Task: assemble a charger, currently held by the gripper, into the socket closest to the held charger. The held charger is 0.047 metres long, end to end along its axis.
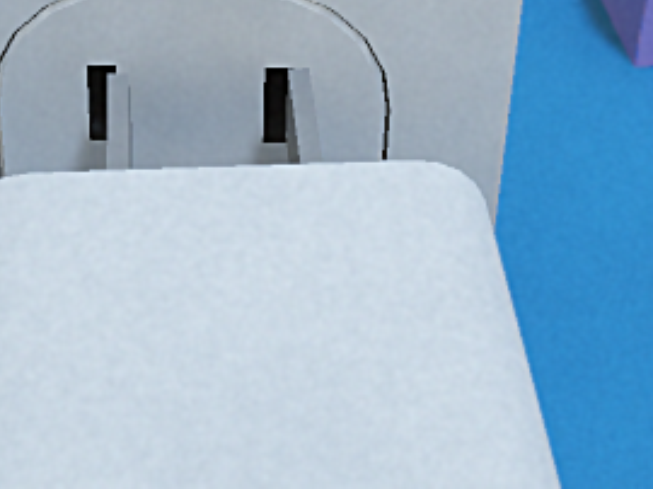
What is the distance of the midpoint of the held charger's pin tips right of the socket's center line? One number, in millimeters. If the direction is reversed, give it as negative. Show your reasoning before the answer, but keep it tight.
Leading end at (208, 156), socket at (190, 159)
Gap along the axis ≈ 0.6 mm
Pushed straight in, it lands at (209, 151)
Its miss has a component of 17.8 px right
Scale that way ≈ 13.52 px/mm
Offset = 17.8 / 13.52 = 1.3 mm
=> 1.3
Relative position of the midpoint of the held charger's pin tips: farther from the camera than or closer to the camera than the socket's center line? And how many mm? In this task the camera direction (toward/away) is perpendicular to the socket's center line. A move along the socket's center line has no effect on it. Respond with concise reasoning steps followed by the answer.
Leading end at (208, 156), socket at (190, 159)
Gap along the axis ≈ 0.6 mm
Pushed straight in, it lands at (209, 151)
Its miss has a component of 9.0 px closer to the camera
Scale that way ≈ 10.5 px/mm
Offset = 9.0 / 10.5 = 0.9 mm
=> closer, 0.9 mm
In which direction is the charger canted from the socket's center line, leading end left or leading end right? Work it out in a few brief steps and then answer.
Leading end at (208, 156)
20 mm back along its center line: (221, 366)
If it were straight, that would be at (199, 361)
The difference has a component of 22.8 px right
At about 15.79 px/mm, that's 22.8 / 15.79 = 1.4 mm
Its rear end leans asin(1.4 / 20) = 4° that way, so its leading end points left
=> left
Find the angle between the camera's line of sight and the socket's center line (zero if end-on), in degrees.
40°
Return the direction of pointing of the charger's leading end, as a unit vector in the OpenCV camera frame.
[-0.07, -0.55, 0.83]
